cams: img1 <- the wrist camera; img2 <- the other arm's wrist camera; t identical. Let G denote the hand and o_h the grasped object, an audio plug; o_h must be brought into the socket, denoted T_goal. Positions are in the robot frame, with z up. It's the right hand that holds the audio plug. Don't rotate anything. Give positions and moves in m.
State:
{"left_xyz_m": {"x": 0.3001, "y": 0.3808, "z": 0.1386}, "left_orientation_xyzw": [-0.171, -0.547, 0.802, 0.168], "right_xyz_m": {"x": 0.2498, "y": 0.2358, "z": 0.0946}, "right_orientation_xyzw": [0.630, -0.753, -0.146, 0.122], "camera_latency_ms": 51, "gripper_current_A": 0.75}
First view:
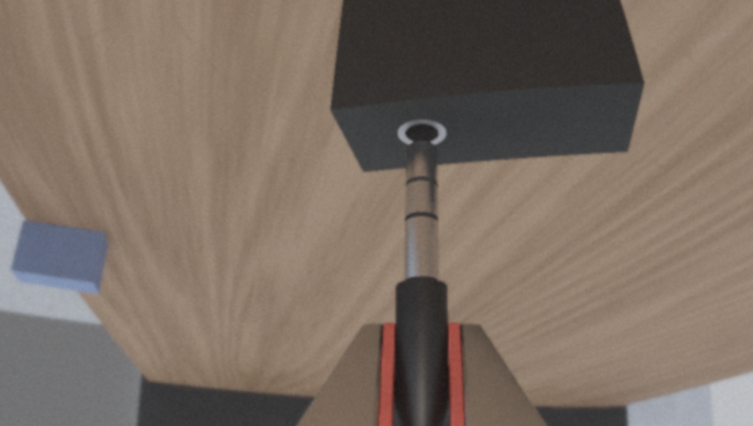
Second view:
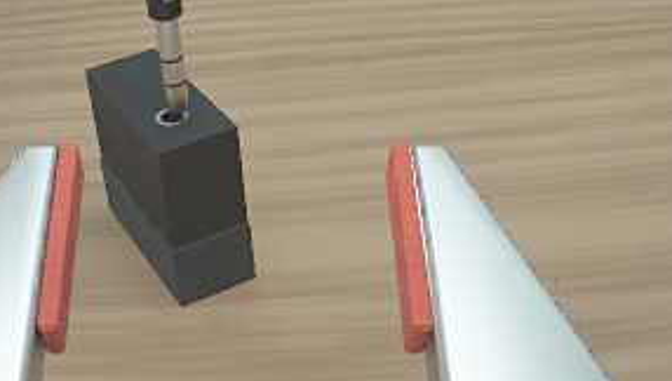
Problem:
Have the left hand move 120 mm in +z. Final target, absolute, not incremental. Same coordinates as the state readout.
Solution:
{"x": 0.3001, "y": 0.3808, "z": 0.2586}

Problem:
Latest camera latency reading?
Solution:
51 ms

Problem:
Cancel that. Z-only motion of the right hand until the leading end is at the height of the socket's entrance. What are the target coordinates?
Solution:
{"x": 0.2498, "y": 0.2358, "z": 0.0930}
